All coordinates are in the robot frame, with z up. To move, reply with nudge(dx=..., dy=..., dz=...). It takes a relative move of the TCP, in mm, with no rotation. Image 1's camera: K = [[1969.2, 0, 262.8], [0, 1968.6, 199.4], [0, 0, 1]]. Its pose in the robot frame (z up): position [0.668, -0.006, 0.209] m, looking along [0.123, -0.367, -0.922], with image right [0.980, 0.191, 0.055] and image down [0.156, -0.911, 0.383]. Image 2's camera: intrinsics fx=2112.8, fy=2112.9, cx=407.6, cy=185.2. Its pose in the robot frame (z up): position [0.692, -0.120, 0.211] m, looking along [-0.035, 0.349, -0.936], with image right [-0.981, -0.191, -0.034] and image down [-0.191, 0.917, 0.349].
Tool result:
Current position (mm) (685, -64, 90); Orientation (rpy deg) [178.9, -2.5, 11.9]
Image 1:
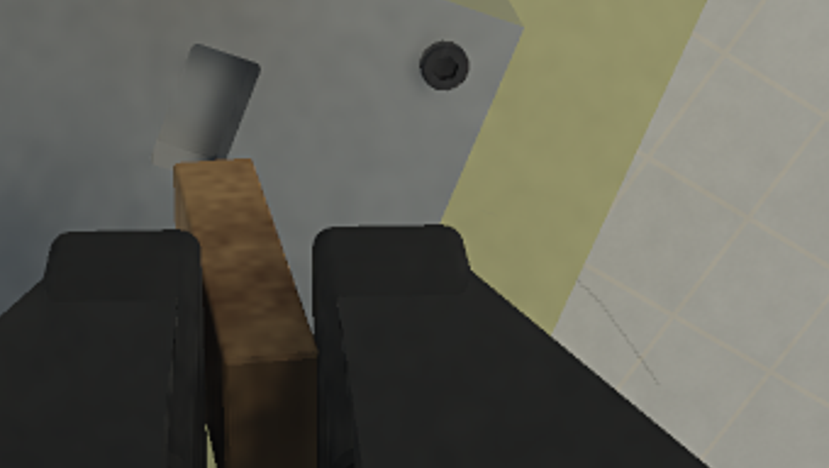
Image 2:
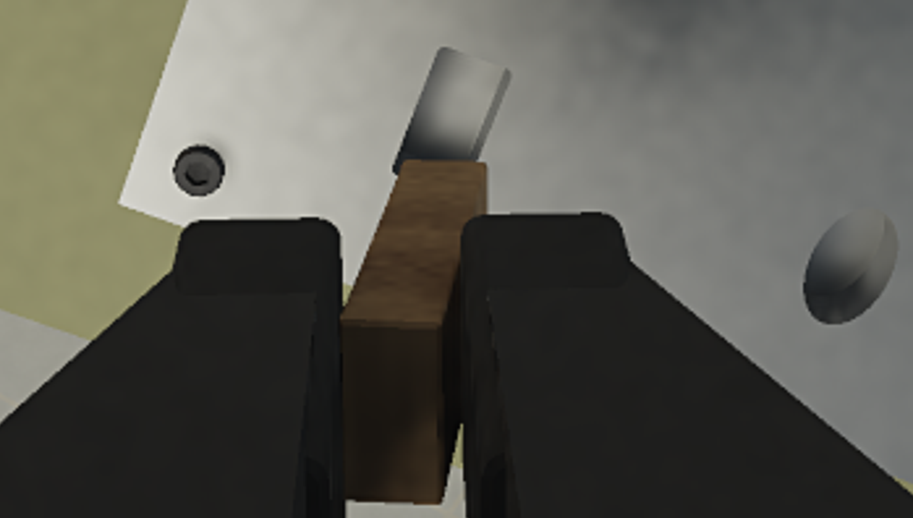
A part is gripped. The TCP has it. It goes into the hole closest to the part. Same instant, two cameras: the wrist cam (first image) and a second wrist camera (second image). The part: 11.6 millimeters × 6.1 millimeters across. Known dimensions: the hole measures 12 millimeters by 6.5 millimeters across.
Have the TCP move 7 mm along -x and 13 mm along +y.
nudge(dx=-7, dy=13, dz=0)
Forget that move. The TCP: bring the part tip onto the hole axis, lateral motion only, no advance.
nudge(dx=0, dy=0, dz=0)
